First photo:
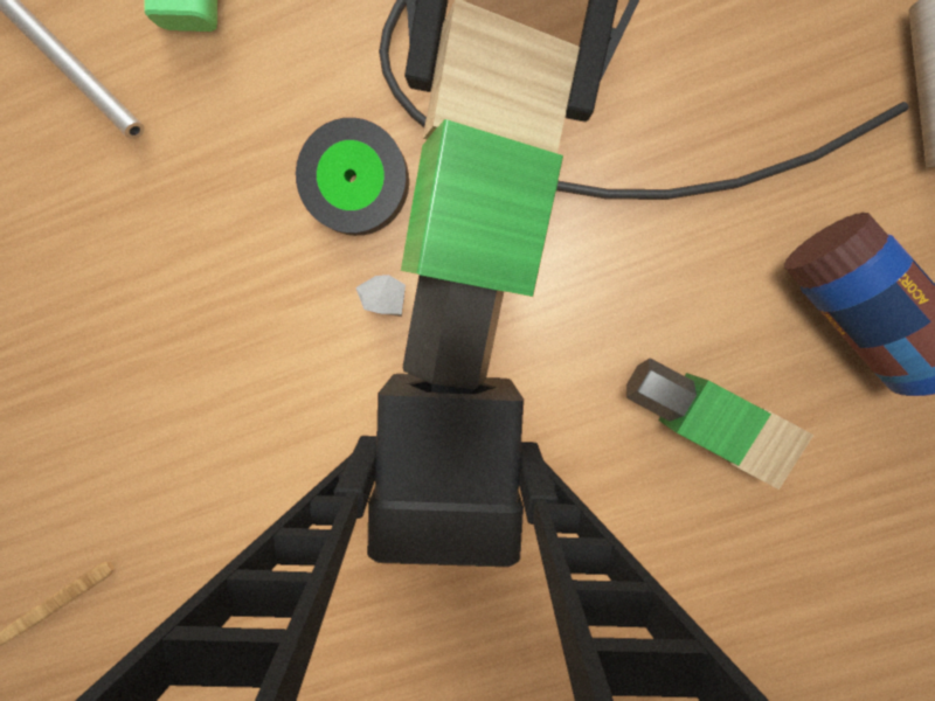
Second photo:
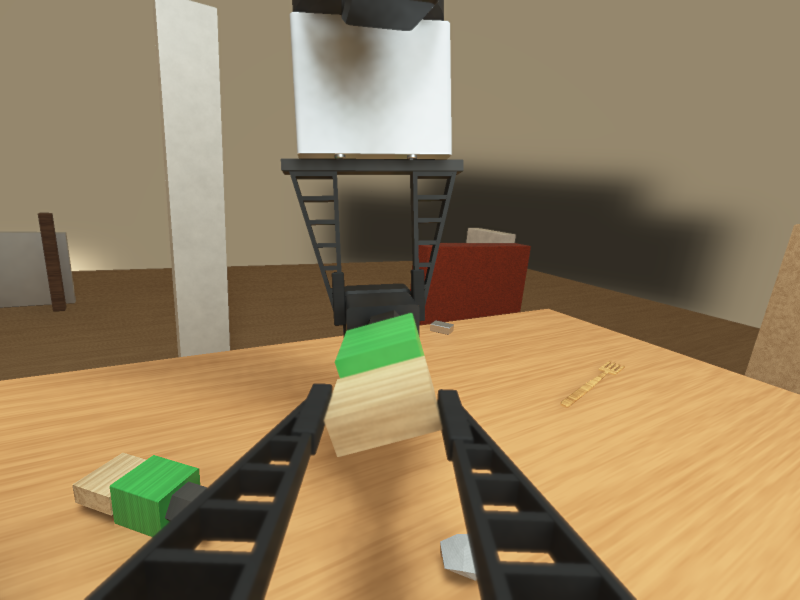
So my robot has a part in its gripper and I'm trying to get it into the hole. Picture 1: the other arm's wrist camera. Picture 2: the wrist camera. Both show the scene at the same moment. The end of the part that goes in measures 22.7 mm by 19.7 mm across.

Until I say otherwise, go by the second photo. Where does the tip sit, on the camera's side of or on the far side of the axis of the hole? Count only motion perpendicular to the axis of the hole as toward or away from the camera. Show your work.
The second photo: tip at (388, 332), hole at (383, 337)
The first photo: tip at (444, 377), hole at (451, 385)
Let g be the gap along the axis, d the offset away from the second photo's camera, and s the offset to the right in the second photo
s ≈ 2.9 mm
In the second photo it looks -1.7 mm out along the axis: 0.36 g + 0.93 d - 0.02 s = -1.7
In the first photo it looks 2.0 mm out along the axis: 0.98 g + 0.18 d - 0.06 s = 2.0
Solving: g = 2.7 mm, d = -2.8 mm
So: Camera's side
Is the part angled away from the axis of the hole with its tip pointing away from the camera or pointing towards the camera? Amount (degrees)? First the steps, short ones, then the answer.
Tip at (388, 332)
50 mm back along its center line: (386, 375)
If it were straight, that would be at (406, 378)
The difference has a component of 9.4 px towards the camera
At about 2.55 px/mm, that's 9.4 / 2.55 = 3.7 mm
Its tail end leans asin(3.7 / 50) = 4° that way, so its tip points away from the camera
So: 4° away
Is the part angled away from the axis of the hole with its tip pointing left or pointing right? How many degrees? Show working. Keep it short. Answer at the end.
Tip at (388, 332)
50 mm back along its center line: (386, 375)
If it were straight, that would be at (406, 378)
The difference has a component of 18.1 px left
At about 2.83 px/mm, that's 18.1 / 2.83 = 6.4 mm
Its tail end leans asin(6.4 / 50) = 7° that way, so its tip points right
So: 7° right
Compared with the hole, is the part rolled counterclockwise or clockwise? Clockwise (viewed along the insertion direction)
Counterclockwise
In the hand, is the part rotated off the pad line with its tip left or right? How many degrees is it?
0°
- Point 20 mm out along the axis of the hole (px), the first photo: (455, 310)
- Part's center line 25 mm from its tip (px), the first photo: (463, 281)
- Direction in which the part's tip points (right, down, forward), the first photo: [-0.19, 0.97, 0.14]
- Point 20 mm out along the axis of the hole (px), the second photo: (389, 353)
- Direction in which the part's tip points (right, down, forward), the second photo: [-0.01, -0.23, 0.97]
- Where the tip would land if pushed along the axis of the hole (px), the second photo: (387, 330)
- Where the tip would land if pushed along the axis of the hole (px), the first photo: (444, 387)
